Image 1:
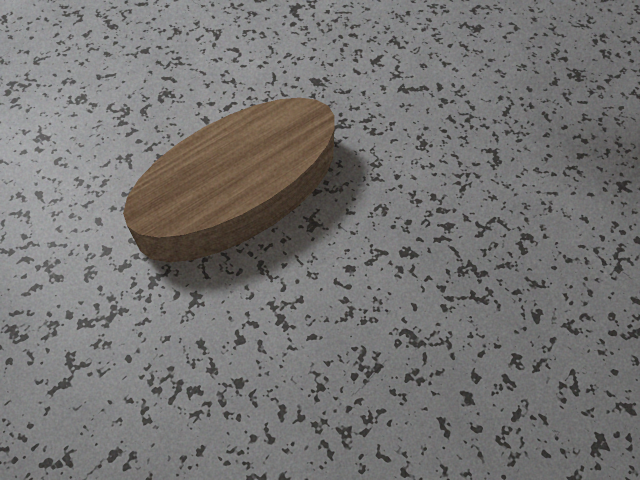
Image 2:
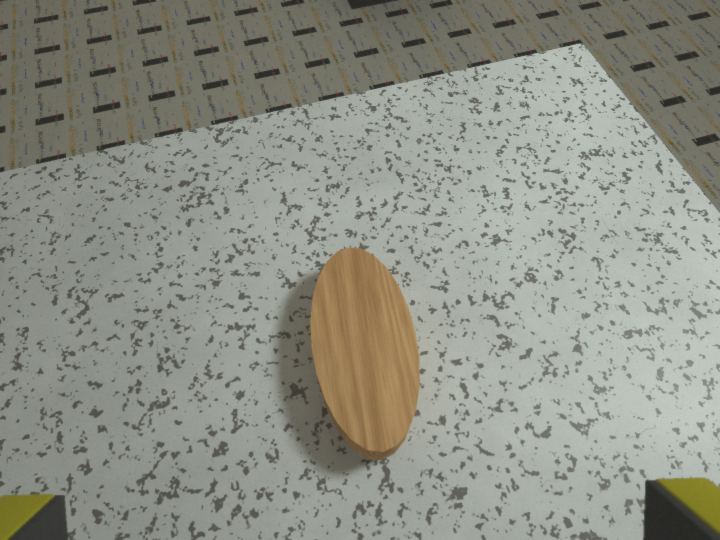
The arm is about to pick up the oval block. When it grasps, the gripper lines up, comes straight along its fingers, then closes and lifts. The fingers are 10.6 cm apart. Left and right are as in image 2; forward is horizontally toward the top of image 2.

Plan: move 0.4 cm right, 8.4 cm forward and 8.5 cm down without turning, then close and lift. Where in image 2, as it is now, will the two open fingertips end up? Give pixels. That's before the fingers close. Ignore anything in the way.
(237, 310) and (497, 305)

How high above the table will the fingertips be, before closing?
2.7 cm

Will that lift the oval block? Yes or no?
No

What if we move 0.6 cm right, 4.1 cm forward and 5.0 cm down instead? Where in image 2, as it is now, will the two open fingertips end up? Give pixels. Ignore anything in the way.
(205, 390) and (550, 382)
